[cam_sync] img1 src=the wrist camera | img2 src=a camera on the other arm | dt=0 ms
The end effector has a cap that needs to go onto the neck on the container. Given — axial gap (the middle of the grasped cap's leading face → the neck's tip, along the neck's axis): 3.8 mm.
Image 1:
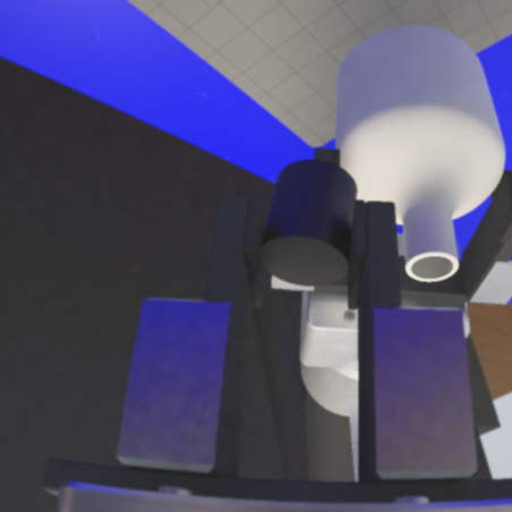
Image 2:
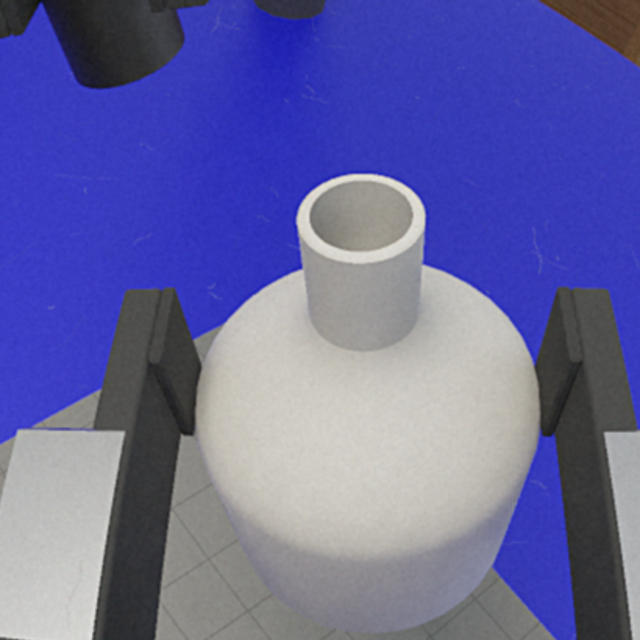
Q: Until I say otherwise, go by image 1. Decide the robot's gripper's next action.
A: Tilt the cap's rear end 6.2 degrees right, pivoting on its leading end. Move the cap 29.7 mm right and 43.8 mm away from the camera. Then slide it straight on.
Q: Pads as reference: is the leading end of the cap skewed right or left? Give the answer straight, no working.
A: right
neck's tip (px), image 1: (432, 267)
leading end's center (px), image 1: (317, 186)
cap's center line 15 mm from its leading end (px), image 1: (307, 237)
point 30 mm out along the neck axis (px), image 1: (440, 358)
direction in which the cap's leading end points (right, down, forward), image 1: [0.12, -0.84, 0.53]
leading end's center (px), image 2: (129, 55)
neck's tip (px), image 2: (361, 214)
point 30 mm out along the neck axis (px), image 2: (354, 3)
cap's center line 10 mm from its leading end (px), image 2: (110, 5)
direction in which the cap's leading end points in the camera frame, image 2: [0.11, 0.54, 0.84]
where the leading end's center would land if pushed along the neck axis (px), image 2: (134, 73)
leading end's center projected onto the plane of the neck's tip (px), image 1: (317, 175)
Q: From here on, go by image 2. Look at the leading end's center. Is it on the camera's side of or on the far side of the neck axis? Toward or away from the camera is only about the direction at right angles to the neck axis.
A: far side
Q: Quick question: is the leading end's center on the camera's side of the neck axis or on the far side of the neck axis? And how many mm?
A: 44.6 mm to the far side
